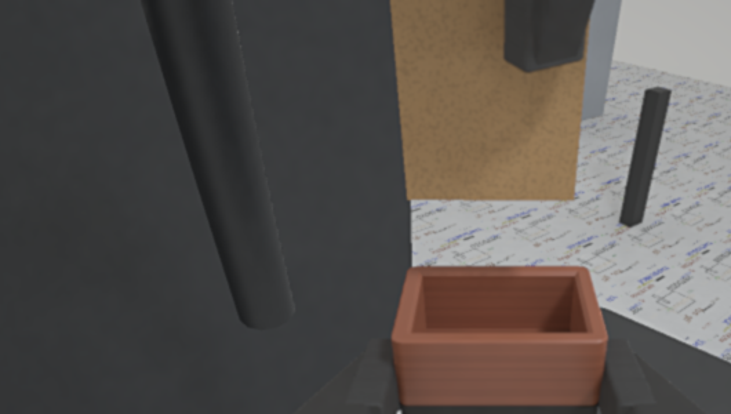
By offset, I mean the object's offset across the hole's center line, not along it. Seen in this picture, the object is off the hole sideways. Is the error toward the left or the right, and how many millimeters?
Toward the left, 2.0 mm
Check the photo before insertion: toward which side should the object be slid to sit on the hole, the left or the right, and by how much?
The right, 2.0 mm
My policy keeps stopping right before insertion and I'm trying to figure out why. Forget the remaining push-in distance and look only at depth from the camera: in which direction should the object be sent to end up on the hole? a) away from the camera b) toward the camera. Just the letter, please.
b
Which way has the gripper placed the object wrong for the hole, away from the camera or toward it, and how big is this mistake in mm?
Away from the camera, 15.1 mm.
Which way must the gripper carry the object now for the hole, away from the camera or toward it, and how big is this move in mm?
Toward the camera, 15.1 mm.
